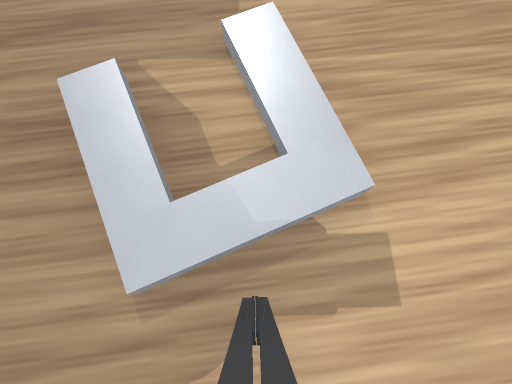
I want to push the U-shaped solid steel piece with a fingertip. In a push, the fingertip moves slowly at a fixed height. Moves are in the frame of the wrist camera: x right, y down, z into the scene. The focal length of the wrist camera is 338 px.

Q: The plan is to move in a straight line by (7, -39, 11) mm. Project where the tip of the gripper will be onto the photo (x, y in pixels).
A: (272, 197)

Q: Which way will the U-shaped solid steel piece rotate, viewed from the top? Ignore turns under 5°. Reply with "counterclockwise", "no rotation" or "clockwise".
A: counterclockwise

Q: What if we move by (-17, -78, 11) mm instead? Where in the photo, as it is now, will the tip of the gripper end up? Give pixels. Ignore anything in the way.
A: (213, 102)

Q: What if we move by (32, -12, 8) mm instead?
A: (336, 266)

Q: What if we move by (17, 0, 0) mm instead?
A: (301, 302)

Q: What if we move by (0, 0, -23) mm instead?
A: (254, 326)
